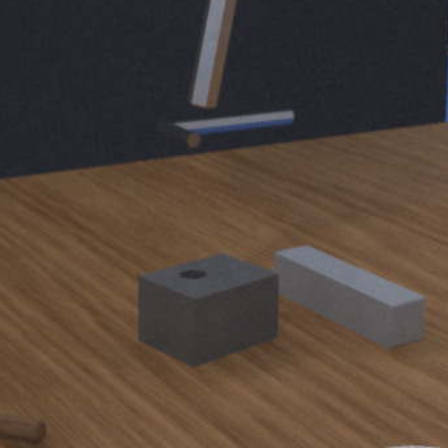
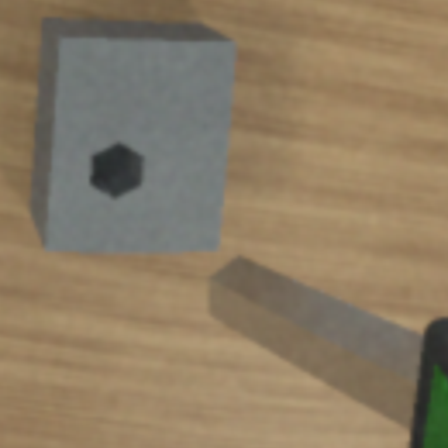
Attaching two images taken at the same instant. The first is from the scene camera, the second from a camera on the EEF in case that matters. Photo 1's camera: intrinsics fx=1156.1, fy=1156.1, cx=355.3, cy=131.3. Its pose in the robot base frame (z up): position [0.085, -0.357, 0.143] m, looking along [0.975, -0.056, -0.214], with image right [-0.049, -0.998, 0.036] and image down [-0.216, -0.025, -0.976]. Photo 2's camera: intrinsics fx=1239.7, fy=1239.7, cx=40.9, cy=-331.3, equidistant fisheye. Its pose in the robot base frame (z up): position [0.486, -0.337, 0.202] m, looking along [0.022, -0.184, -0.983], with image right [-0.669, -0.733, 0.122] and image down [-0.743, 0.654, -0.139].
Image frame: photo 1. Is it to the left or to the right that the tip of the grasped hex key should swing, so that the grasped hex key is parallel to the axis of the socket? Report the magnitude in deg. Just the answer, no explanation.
10° right

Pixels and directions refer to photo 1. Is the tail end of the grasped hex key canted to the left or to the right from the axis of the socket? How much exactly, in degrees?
10° right

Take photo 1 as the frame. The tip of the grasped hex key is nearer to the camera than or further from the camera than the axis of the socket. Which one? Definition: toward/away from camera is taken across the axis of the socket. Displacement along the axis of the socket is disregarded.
nearer

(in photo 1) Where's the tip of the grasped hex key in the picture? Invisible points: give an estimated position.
(201, 104)

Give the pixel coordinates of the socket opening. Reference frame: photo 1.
(193, 274)

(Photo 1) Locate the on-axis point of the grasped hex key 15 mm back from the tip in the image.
(211, 55)

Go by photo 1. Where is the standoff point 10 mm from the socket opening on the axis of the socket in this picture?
(193, 243)

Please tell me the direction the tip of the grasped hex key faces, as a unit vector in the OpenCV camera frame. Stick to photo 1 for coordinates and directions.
[-0.21, 0.96, 0.20]

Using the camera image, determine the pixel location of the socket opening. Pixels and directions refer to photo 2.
(117, 170)

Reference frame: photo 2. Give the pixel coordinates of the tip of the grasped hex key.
(238, 291)

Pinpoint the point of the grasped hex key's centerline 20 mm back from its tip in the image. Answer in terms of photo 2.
(321, 333)

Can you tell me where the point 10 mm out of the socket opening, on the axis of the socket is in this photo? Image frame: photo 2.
(129, 188)

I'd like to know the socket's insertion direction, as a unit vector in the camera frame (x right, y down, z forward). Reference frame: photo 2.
[-0.12, 0.14, 0.98]

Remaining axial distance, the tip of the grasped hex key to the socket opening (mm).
54.0 mm

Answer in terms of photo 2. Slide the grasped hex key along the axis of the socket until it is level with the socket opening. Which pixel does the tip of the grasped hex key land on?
(140, 170)

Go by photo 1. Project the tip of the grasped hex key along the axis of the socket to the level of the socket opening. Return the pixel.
(200, 277)
